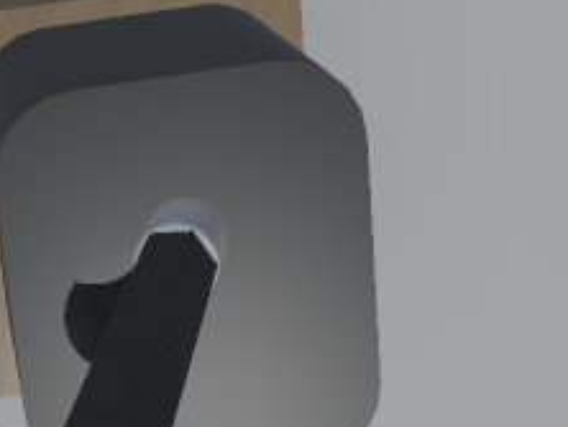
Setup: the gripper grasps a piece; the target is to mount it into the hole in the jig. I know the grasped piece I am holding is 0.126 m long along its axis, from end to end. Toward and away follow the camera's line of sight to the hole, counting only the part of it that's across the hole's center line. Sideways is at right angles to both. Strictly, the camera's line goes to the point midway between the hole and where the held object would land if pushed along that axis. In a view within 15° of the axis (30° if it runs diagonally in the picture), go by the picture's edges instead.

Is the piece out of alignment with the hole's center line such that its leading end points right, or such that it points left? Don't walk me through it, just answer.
right

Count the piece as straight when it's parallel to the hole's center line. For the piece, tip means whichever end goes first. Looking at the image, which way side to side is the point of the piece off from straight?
Right

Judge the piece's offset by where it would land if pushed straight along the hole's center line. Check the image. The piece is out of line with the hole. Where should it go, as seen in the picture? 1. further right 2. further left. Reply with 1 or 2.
2

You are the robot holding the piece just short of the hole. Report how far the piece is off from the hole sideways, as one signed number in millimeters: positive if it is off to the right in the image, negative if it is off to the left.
+10.4 mm

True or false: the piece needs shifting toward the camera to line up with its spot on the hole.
False
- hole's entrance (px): [127, 314]
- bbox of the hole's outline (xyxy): [64, 254, 190, 373]
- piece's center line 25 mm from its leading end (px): [161, 304]
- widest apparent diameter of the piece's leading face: 64 px
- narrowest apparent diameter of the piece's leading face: 61 px
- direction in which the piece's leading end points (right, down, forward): [0.22, -0.35, 0.91]
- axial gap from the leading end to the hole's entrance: 0.0054 m
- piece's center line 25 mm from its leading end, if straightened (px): [225, 303]
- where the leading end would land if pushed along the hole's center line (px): [179, 222]
